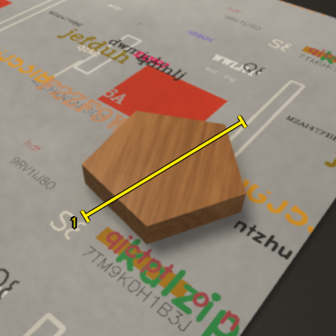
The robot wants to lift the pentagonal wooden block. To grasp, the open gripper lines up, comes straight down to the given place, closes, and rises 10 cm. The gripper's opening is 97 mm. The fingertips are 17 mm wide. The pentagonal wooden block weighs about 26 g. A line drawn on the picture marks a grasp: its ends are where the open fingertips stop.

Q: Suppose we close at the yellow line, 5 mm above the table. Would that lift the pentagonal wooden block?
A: Yes.
